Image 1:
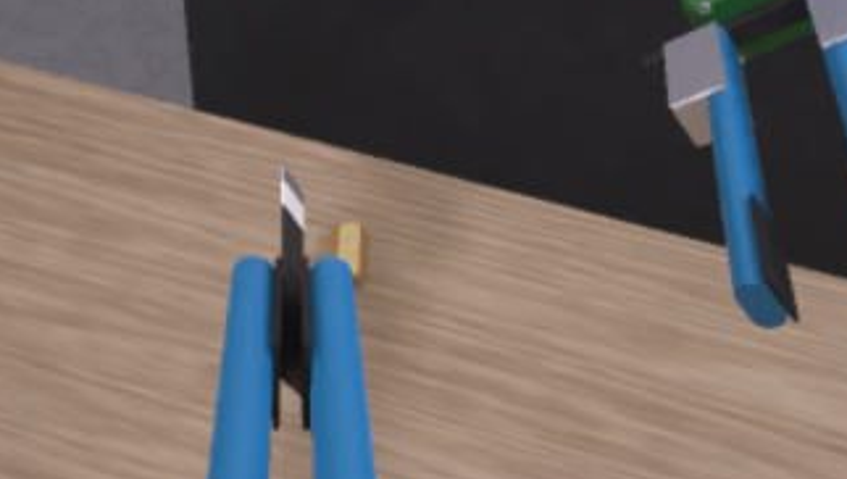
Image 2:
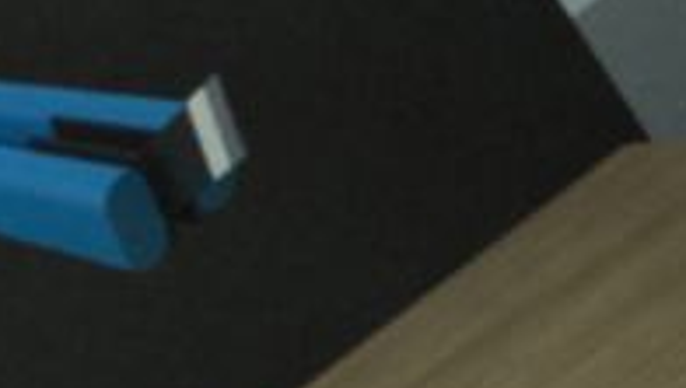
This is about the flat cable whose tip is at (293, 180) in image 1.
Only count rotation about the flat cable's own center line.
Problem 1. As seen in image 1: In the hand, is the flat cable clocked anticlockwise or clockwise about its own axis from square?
anticlockwise
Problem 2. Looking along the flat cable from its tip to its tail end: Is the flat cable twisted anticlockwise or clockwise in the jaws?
clockwise
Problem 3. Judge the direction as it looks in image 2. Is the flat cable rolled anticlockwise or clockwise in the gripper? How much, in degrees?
clockwise, 21 deg
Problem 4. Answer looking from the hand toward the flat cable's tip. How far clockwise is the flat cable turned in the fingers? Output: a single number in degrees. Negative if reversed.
-21
